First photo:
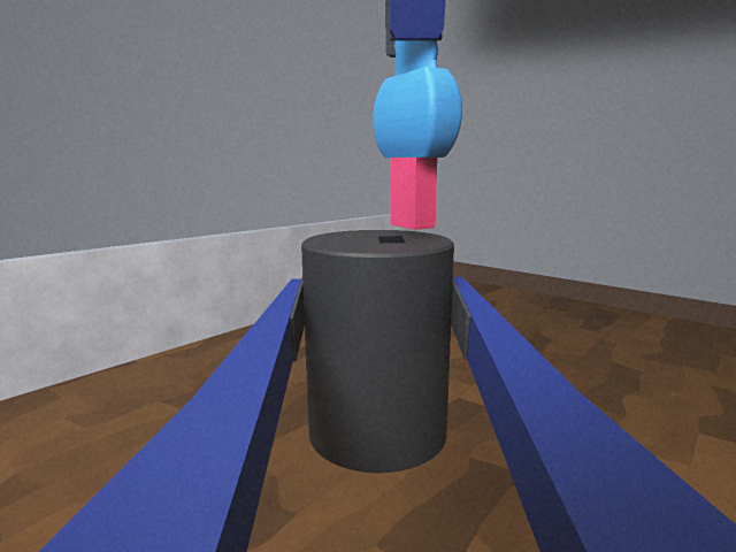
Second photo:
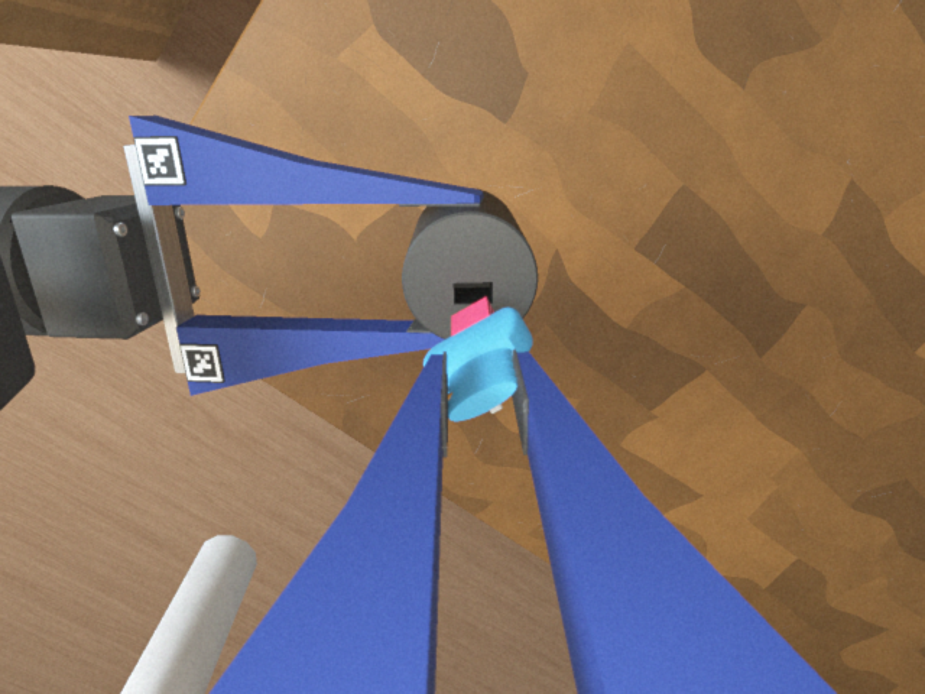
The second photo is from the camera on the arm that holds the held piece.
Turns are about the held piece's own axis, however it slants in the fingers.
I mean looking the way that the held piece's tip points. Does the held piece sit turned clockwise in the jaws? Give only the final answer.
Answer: no
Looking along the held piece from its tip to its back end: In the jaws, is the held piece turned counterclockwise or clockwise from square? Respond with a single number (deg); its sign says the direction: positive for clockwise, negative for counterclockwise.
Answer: 28.8
